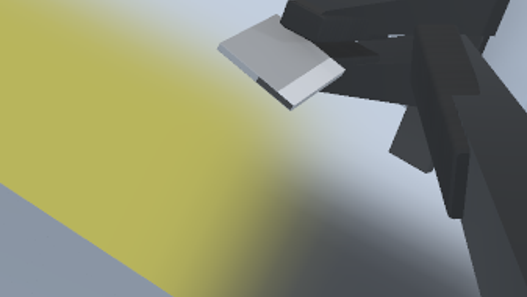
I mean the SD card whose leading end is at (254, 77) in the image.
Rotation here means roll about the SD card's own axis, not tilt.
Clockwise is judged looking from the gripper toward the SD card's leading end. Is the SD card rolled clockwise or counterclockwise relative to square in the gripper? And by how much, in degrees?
counterclockwise, 15°
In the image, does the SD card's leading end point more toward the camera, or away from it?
toward
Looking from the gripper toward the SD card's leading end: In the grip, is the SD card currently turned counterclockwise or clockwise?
counterclockwise
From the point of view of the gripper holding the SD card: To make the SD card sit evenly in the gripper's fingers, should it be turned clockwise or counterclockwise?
clockwise
